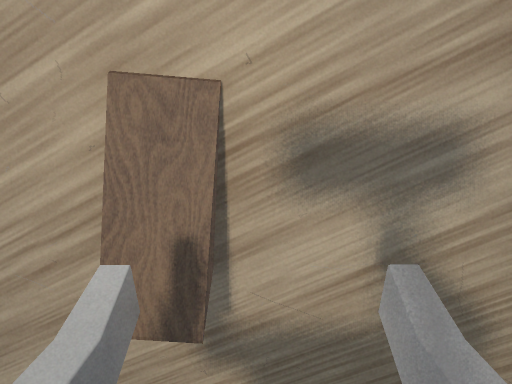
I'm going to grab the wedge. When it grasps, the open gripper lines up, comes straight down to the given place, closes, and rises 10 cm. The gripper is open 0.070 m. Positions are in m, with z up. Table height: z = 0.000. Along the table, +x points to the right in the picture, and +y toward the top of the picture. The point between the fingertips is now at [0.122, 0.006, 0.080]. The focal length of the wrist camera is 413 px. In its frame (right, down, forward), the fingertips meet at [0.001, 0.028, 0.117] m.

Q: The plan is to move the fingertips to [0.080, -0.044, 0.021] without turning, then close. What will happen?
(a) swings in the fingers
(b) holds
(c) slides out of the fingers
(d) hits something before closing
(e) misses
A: b

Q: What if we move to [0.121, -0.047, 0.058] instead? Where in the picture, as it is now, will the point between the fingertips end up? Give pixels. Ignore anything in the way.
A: [255, 349]

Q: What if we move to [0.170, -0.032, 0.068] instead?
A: [394, 343]

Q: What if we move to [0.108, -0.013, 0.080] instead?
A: [213, 336]

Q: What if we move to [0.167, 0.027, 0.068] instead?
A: [417, 202]
